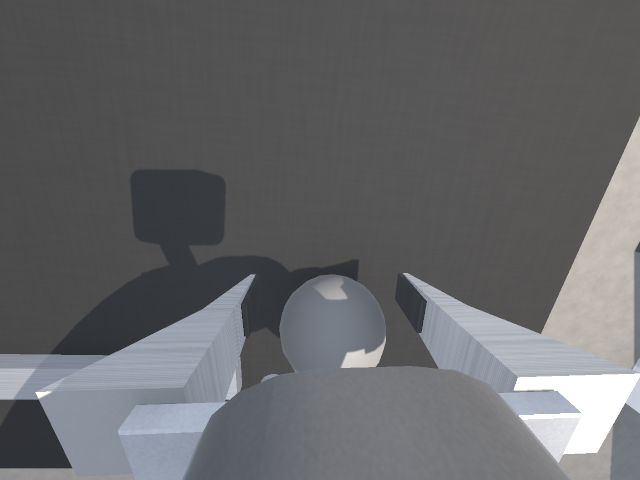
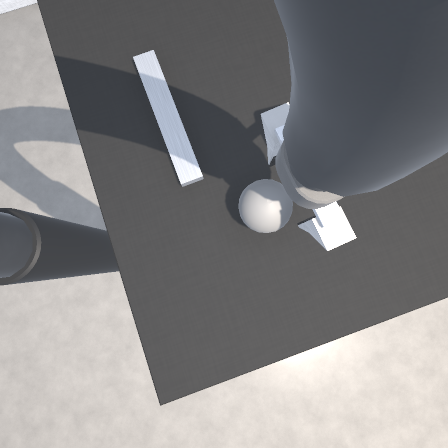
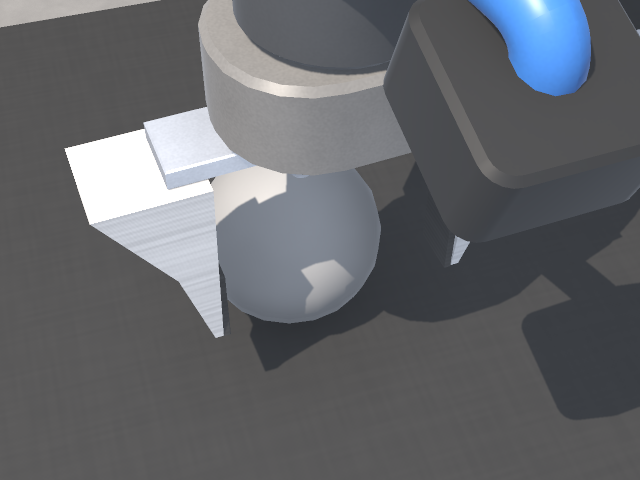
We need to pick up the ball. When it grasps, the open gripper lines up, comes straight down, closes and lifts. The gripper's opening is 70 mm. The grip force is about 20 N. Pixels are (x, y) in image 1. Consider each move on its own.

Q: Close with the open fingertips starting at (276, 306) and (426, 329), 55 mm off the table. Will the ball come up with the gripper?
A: No.

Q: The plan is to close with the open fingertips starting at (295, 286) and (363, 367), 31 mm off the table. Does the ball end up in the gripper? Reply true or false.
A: true

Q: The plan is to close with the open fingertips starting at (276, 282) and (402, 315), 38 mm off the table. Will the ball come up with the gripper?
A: No.

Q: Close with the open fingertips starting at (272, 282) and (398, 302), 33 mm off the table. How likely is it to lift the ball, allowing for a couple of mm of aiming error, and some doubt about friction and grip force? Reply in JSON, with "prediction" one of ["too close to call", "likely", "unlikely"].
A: {"prediction": "too close to call"}

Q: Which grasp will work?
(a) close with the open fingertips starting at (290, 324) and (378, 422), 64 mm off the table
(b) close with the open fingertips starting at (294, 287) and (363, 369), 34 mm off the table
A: (b)

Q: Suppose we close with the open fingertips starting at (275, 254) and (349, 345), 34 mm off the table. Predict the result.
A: A finger hits the ball on the way in.
